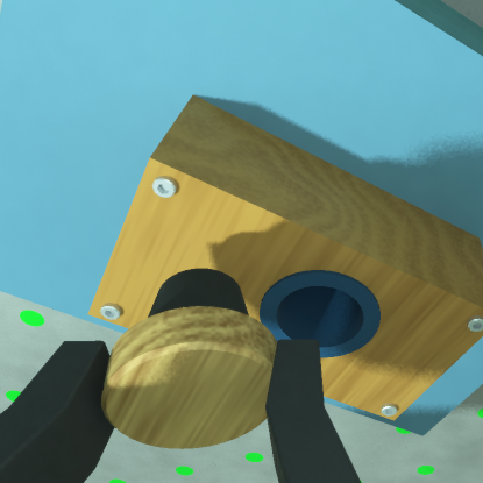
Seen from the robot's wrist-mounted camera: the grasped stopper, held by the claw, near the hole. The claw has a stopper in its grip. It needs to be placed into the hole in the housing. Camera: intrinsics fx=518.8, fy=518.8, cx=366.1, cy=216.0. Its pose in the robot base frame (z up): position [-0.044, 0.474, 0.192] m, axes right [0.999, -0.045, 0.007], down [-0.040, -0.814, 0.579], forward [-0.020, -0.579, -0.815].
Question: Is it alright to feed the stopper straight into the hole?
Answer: No. Swing the stopper's back end 12° left, pivoting on its leading end. Shift the stopper 31.2 mm right and 15.4 mm away from the camera. Then guide it straight in.

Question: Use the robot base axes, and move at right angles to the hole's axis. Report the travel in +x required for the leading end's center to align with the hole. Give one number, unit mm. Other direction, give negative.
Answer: 25.2

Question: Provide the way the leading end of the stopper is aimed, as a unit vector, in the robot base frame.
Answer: [-0.21, 0.05, -0.98]

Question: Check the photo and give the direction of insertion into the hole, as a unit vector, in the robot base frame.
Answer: [0.00, 0.00, -1.00]

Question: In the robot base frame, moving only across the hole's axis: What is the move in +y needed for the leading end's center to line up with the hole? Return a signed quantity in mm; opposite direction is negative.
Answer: -23.9

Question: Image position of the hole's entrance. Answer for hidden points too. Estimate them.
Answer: (320, 318)

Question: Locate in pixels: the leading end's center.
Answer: (200, 298)

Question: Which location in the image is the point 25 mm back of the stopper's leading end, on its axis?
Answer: (196, 387)

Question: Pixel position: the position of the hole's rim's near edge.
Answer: (329, 287)

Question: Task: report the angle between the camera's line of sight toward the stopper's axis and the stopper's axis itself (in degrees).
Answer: 45°

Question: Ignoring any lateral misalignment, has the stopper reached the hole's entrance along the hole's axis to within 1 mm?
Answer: no

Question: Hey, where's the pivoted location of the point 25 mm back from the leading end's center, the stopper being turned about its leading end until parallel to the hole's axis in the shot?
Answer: (168, 387)
